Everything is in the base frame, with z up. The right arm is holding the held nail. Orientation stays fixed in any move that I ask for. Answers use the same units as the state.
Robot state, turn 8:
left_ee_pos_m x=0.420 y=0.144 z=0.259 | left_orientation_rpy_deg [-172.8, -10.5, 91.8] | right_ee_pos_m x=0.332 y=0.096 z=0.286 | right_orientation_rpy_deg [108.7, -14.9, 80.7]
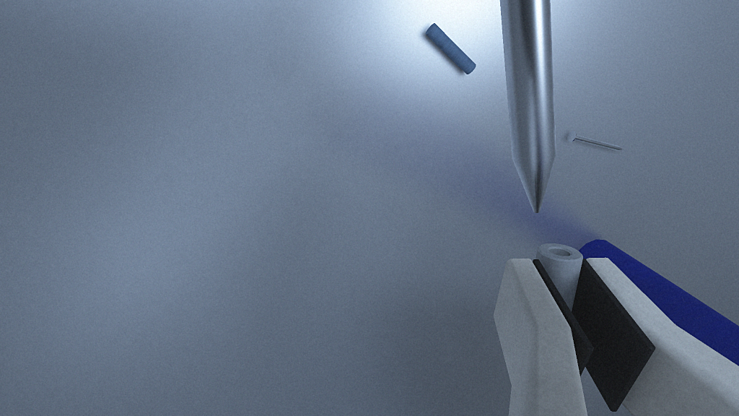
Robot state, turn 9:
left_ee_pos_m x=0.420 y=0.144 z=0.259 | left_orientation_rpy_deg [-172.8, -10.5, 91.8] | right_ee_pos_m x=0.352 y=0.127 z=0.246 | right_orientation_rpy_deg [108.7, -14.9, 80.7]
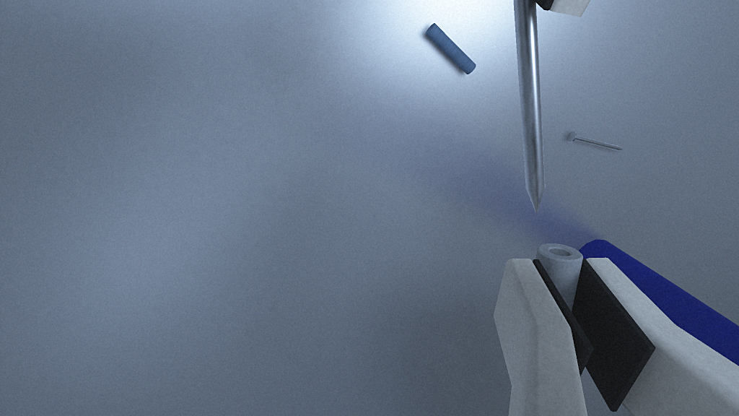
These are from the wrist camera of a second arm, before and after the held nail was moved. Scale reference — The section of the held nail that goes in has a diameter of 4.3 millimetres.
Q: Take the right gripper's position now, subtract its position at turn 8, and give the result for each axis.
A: x=0.020 y=0.031 z=-0.040
